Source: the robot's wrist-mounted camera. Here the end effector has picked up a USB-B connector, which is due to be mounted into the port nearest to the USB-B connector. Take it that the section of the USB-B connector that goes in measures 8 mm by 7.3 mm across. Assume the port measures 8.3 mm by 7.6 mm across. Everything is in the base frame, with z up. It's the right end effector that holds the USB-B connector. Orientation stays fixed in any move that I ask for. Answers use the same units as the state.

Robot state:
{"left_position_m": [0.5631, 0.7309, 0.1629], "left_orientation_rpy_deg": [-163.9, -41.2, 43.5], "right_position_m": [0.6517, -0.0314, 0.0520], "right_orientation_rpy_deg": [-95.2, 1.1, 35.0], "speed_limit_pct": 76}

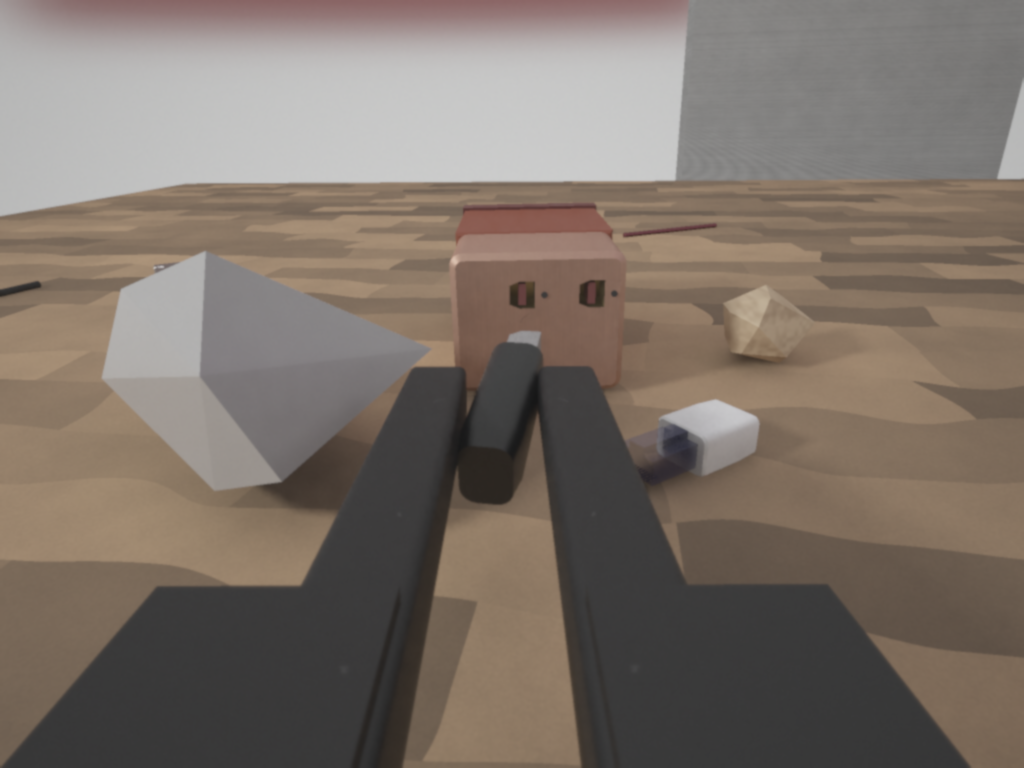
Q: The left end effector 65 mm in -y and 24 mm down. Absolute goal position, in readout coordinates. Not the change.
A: [0.5631, 0.6659, 0.1389]
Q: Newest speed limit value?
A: 76%
